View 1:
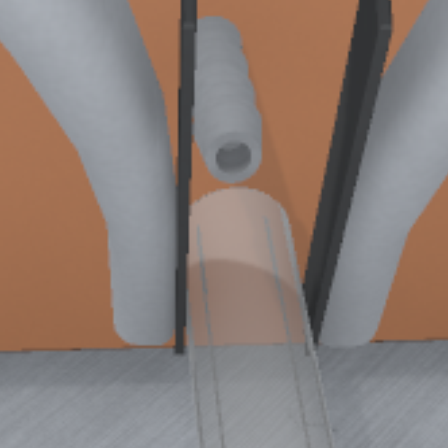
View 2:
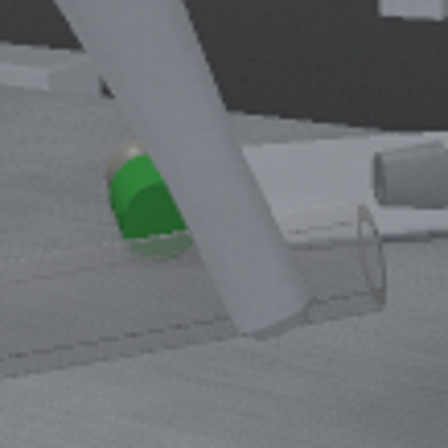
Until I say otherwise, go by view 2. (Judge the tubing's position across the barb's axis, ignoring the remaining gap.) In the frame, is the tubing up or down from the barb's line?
It's down from the line in the frame.

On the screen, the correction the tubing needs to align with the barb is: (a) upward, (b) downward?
(a) upward

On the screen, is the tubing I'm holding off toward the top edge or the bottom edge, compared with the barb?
bottom

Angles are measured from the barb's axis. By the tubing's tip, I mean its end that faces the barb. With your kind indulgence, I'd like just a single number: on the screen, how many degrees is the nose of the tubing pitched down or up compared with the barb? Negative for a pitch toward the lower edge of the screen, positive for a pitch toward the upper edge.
+6°

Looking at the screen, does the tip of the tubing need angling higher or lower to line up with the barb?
Lower

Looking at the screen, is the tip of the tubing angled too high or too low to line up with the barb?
Too high

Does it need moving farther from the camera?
No.

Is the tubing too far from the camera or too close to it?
Too far from the camera, by 2.2 mm.

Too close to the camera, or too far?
Too far.

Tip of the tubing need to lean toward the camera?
No

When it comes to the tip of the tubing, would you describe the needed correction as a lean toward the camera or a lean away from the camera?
Away
